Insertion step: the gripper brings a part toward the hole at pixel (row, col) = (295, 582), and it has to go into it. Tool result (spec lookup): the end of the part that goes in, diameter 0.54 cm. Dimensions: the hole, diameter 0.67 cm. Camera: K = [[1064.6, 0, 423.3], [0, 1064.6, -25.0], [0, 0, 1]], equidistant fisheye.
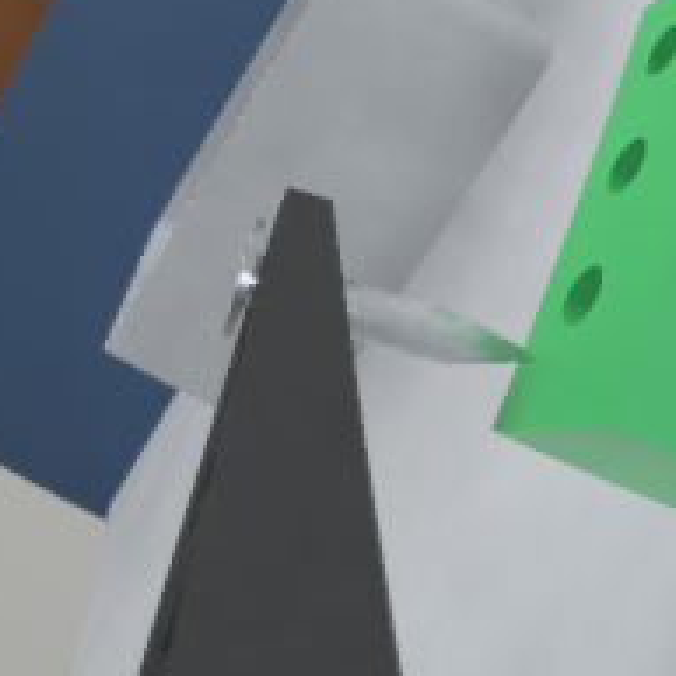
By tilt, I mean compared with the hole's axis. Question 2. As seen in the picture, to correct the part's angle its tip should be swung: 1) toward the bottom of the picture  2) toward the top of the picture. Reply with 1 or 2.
1
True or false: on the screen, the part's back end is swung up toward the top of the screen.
False
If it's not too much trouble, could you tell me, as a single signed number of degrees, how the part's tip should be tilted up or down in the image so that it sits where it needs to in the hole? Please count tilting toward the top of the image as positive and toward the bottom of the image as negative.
-12°
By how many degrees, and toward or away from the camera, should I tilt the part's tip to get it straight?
5 degrees, away from the camera.
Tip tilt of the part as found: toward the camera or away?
As found, the tip is tilted 5° toward the camera.
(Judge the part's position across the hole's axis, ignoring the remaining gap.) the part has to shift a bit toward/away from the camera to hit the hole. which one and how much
toward, 2.9 mm
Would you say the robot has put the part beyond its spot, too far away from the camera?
Yes
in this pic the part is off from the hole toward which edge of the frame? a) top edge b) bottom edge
b
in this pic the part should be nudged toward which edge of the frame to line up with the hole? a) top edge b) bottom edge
a
